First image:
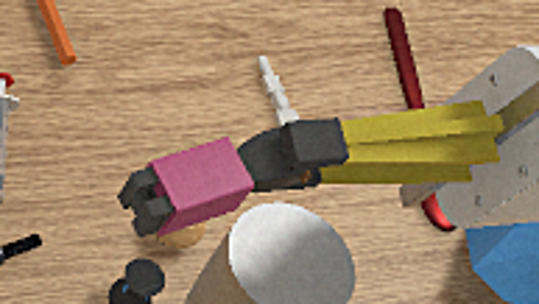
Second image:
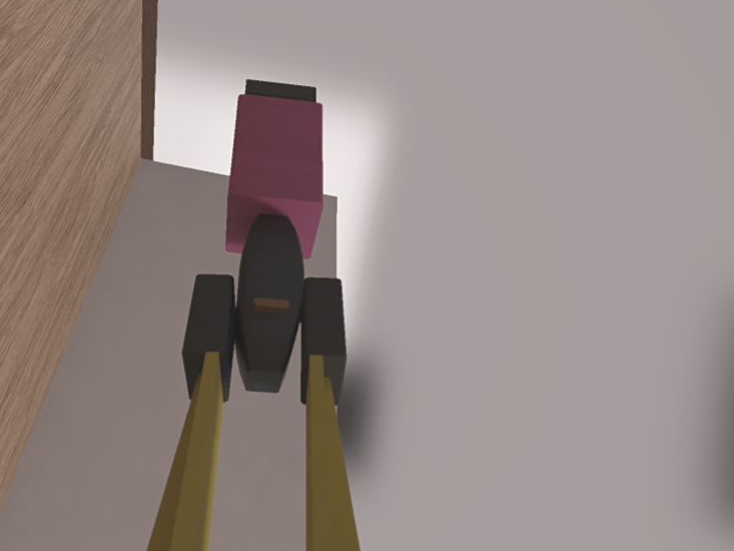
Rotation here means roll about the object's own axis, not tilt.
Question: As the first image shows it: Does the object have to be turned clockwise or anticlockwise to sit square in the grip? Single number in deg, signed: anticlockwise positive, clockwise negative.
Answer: -5.5

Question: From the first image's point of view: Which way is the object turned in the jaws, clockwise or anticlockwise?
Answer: anticlockwise

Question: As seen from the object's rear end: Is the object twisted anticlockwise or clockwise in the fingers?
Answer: clockwise
